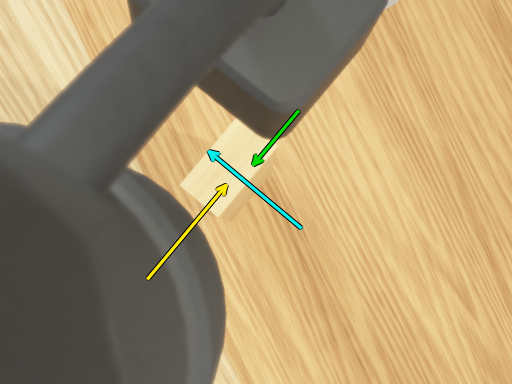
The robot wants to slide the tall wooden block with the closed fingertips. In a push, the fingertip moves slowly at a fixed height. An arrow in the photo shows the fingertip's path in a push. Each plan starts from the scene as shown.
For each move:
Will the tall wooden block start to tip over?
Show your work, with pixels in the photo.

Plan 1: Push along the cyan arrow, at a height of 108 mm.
Center of mass: (234, 178)
Path: (300, 227) to (209, 151)
The push is 108 mm up, and the edge of the base is 9 mm past the center of mass.
Tipping takes table friction over about 0.1, and most tables have more.
Answer: Yes.

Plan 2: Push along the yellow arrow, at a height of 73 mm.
Center of mass: (234, 178)
Path: (148, 278) to (225, 185)
The push is 73 mm up, and the edge of the base is 16 mm past the center of mass.
Tipping takes table friction over about 0.2, and most tables have more.
Answer: Yes.
